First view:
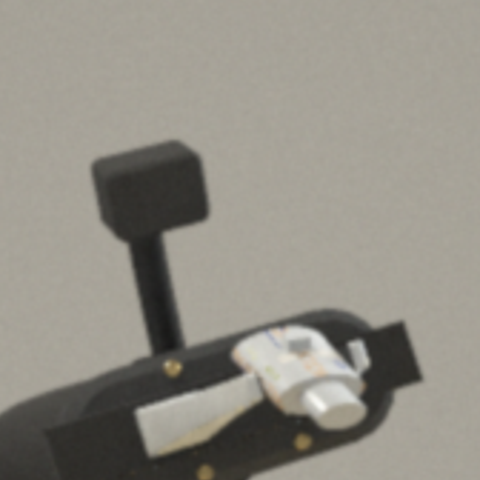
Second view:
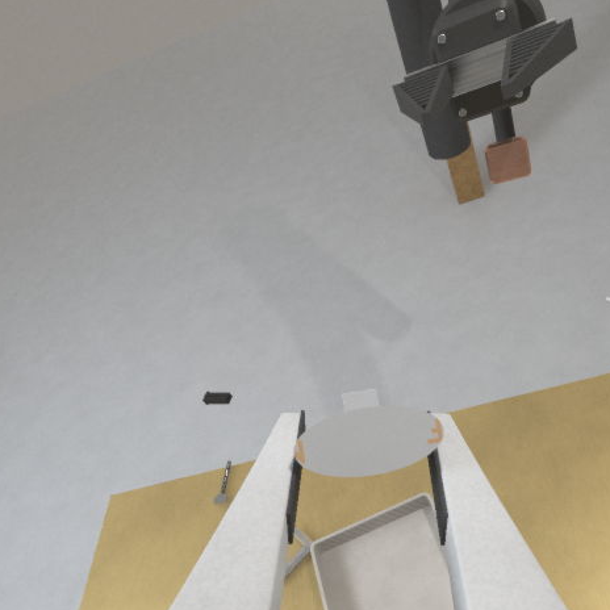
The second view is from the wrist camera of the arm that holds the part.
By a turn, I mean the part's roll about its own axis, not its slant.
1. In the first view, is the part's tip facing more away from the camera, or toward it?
Toward
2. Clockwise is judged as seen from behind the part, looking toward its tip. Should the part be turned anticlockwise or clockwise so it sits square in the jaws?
Clockwise
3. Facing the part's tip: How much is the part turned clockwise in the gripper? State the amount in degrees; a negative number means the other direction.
9
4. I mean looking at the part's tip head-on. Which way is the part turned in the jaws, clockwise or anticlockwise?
Clockwise
